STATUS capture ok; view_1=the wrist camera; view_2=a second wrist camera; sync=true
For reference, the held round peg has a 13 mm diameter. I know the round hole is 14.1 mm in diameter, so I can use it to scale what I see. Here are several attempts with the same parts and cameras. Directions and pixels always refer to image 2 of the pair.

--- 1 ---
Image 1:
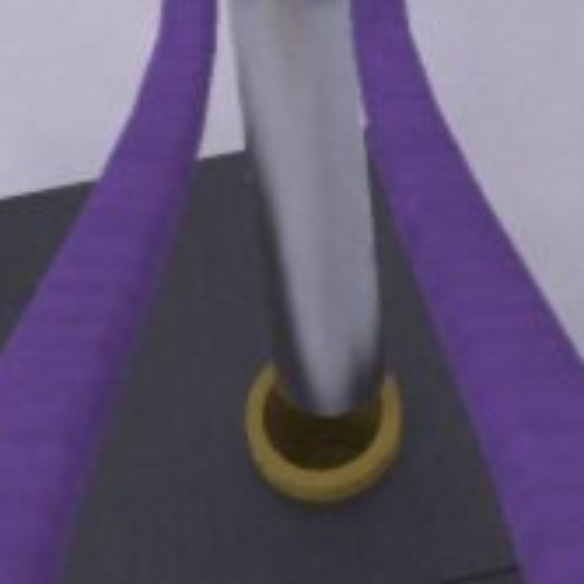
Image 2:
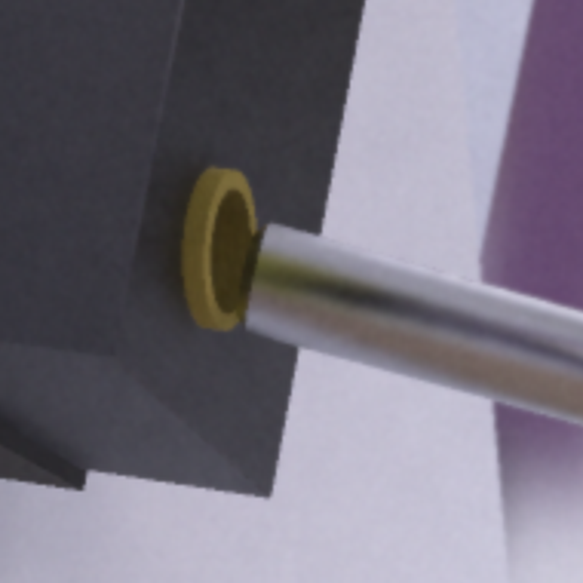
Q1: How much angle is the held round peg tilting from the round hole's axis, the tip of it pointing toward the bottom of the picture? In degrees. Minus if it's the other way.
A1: -8.2
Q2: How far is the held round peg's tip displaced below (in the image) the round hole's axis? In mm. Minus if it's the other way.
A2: 2.3
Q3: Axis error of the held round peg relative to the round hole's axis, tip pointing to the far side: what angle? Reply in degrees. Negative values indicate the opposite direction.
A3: -13.1
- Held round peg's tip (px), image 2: (246, 274)

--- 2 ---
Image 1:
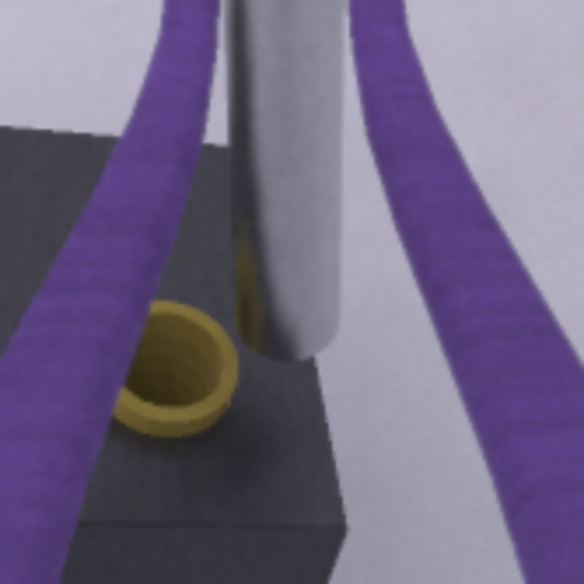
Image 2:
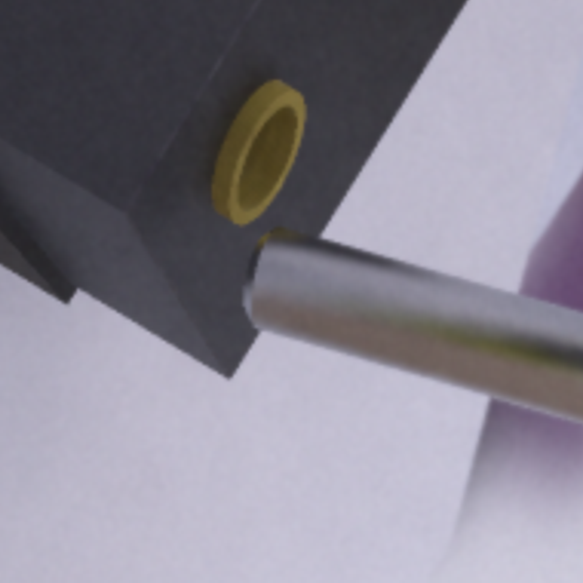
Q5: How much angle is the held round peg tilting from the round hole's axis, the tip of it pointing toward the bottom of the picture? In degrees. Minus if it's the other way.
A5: 14.2
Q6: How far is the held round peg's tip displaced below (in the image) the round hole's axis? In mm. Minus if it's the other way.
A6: 13.0
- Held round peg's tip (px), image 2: (258, 275)

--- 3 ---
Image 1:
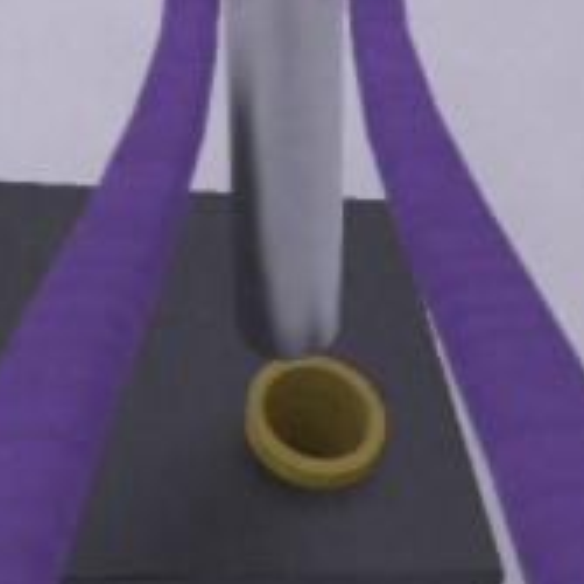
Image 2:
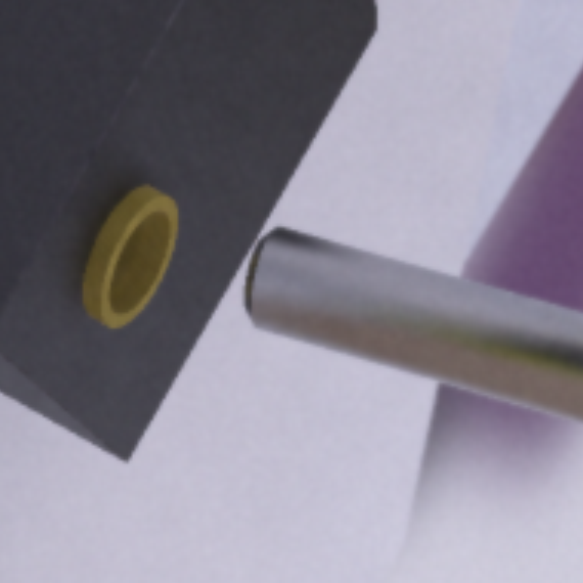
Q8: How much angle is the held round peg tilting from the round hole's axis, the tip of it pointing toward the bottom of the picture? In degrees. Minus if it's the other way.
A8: 12.6
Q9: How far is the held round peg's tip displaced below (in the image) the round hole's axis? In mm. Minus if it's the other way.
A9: -5.9
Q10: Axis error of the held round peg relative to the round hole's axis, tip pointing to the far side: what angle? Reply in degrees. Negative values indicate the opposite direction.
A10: 0.5
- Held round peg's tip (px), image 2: (258, 275)
